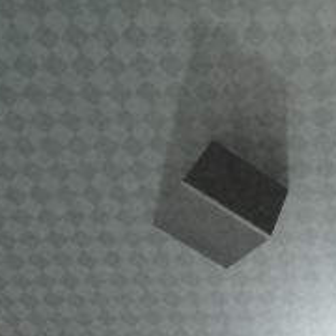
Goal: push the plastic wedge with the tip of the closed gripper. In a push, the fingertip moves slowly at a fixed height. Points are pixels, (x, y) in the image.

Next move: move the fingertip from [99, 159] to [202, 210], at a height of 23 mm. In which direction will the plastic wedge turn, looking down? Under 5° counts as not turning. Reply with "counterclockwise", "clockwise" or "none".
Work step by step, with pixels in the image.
In the image, it goes mostly right.
The center of mass is at [221, 209]. Projected to the push's height, it's at [216, 217].
The push's line passes through the center of mass.
Pushing right, through the center of mass, slides it with almost no turn.
Answer: none
